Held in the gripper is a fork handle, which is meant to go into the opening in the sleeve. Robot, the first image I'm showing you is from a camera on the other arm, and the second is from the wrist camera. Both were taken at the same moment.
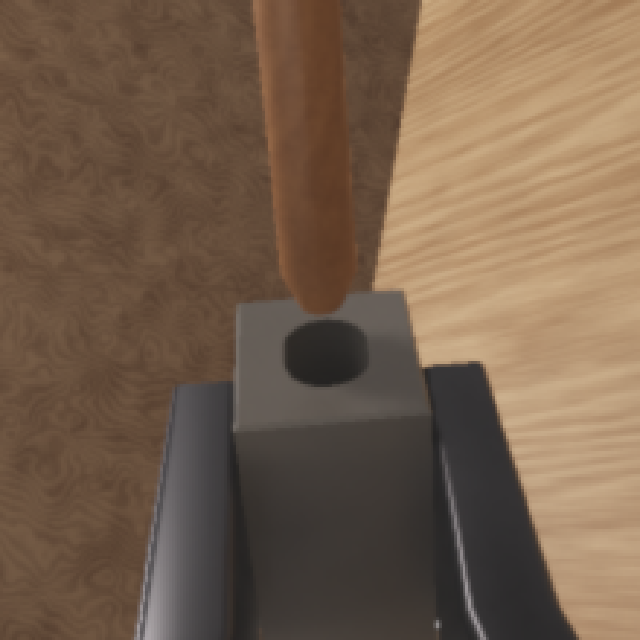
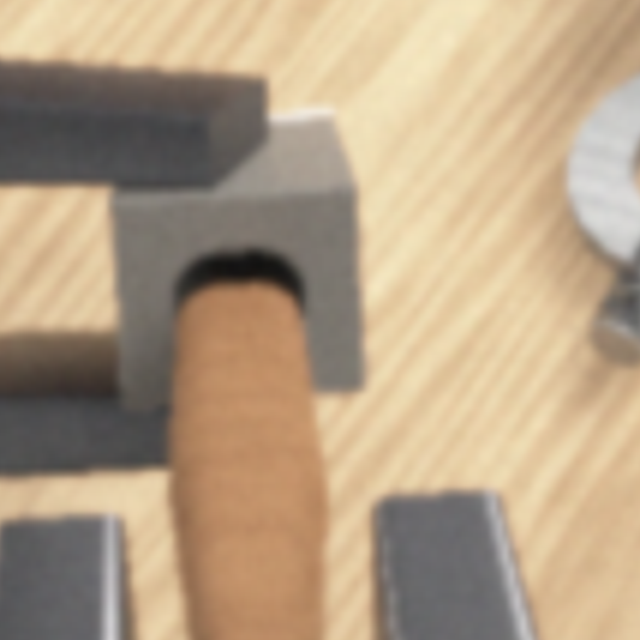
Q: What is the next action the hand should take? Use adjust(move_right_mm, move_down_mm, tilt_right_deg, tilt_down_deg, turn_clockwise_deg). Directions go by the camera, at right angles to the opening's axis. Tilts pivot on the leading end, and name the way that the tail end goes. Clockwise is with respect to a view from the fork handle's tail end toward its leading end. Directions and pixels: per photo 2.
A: adjust(0.2, 0.0, 0, 0, 0)
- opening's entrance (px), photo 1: [326, 351]
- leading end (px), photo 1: [321, 297]
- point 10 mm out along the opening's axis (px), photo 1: [318, 262]
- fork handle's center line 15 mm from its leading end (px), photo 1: [309, 150]
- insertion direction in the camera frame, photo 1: [0.05, 0.86, 0.51]
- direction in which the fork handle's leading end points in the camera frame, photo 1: [0.05, 0.86, 0.51]
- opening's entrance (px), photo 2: [239, 298]
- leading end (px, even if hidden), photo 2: [238, 316]
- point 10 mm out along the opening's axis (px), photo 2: [241, 329]
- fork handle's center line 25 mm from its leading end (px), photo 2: [243, 407]
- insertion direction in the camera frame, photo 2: [-0.05, -0.21, 0.98]
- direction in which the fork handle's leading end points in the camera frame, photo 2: [-0.05, -0.21, 0.98]
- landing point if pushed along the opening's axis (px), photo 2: [237, 297]
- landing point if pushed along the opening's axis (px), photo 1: [325, 352]
